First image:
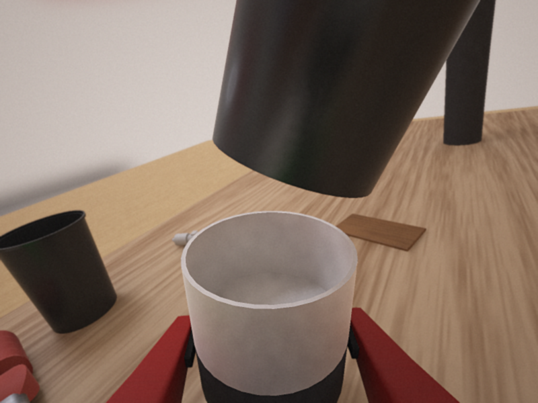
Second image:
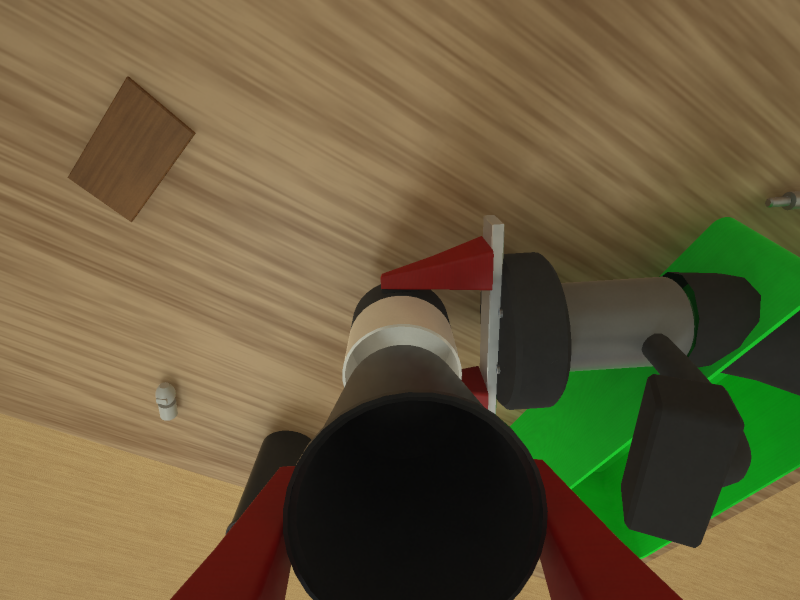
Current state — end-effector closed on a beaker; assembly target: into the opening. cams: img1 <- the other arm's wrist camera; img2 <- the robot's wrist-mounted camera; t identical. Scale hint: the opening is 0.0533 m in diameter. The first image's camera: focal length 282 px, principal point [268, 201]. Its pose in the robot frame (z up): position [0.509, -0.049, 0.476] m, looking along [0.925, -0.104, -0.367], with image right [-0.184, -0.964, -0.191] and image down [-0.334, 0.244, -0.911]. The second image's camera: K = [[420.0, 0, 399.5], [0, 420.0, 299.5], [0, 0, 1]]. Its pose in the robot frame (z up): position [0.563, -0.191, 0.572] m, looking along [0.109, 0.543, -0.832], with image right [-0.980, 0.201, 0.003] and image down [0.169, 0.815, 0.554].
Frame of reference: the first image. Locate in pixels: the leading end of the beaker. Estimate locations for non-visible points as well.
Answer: [293, 159]

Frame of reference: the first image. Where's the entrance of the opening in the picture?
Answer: [269, 246]

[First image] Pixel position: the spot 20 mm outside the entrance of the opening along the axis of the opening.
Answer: [267, 189]

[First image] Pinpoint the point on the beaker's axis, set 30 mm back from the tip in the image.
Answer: [333, 46]

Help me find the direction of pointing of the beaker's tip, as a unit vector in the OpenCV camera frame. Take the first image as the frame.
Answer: [-0.30, 0.87, 0.39]

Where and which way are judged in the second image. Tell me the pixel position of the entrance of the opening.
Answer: [402, 377]

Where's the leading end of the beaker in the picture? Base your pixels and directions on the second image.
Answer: [402, 403]

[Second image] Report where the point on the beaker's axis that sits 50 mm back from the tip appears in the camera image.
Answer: [409, 463]

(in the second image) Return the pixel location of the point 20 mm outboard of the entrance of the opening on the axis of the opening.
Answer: [403, 404]

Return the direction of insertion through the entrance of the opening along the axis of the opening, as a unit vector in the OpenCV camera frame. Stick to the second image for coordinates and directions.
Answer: [-0.01, -0.40, 0.91]

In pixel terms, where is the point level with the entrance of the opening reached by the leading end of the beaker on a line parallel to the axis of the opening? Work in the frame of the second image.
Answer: [401, 363]

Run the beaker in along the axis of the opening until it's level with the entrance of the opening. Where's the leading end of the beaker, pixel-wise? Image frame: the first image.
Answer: [292, 245]

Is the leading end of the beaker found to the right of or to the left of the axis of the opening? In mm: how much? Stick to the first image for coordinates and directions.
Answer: right, 8 mm

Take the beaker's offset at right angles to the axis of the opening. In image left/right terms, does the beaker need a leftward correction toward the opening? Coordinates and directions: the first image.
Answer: Yes

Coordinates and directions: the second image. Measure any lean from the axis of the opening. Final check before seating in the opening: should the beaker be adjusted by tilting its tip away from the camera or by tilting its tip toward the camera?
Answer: It should be adjusted by tilting its tip 19° toward the camera.

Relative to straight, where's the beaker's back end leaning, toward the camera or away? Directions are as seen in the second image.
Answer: It's leaning toward the camera.

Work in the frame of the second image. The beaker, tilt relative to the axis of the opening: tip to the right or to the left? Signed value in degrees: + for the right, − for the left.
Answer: -2

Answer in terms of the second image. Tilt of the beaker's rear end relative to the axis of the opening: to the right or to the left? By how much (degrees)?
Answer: right, 2 degrees

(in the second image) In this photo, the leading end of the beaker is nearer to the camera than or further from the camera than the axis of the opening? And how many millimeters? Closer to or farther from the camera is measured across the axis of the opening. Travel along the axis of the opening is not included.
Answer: nearer, 8 mm

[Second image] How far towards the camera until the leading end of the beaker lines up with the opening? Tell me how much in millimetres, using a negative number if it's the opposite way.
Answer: -8
